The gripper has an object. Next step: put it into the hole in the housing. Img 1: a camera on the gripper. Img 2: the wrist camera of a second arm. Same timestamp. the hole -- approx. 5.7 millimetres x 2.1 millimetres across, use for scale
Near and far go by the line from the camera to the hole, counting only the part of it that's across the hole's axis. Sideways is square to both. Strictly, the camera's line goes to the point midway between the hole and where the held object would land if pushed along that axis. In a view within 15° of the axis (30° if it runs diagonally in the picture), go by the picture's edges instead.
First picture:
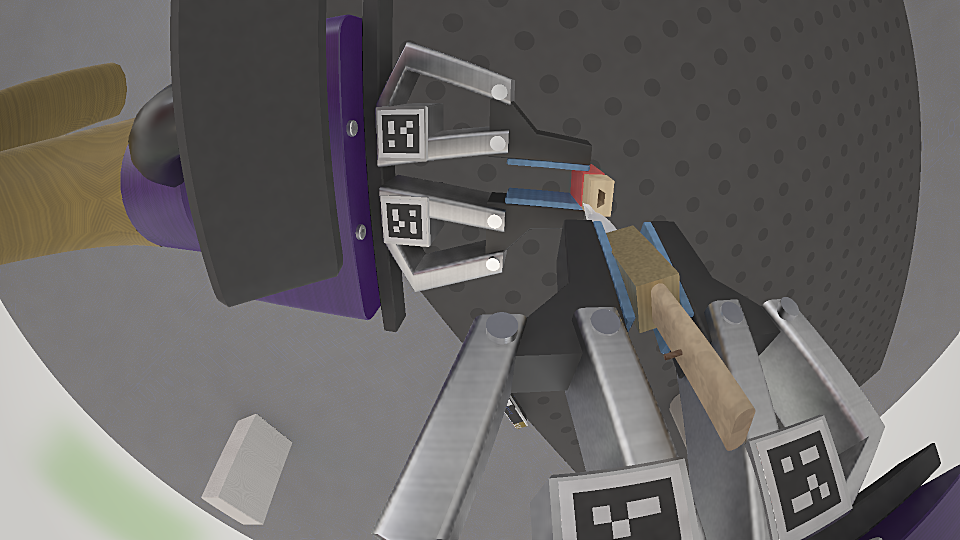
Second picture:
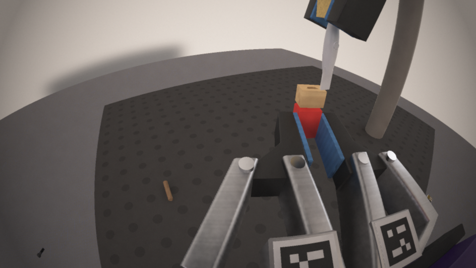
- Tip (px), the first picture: (587, 210)
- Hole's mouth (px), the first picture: (601, 198)
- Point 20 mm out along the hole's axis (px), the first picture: (626, 224)
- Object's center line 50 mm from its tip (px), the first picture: (665, 313)
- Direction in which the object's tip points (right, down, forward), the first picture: [0.00, -0.45, 0.89]
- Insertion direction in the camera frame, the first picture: [0.00, -0.45, 0.89]
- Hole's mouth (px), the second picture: (312, 87)
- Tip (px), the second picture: (323, 89)
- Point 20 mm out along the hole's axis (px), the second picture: (319, 38)
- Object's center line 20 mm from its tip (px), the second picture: (332, 37)
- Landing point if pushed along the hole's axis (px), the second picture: (322, 92)
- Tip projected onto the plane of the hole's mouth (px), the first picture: (585, 208)
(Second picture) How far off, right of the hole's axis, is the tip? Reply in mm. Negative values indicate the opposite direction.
+4.6
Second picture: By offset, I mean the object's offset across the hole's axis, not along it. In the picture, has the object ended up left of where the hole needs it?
No
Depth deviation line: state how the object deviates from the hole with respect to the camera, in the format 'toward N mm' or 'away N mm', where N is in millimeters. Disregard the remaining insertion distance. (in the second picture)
toward 2.4 mm
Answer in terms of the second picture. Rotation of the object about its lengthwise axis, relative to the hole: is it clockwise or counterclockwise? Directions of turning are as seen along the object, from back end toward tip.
Counterclockwise
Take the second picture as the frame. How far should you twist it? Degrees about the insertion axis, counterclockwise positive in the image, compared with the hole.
-16
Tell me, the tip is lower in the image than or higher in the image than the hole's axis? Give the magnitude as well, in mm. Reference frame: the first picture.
Lower, 3.0 mm
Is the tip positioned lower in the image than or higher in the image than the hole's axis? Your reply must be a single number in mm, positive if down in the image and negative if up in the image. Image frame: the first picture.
+3.0
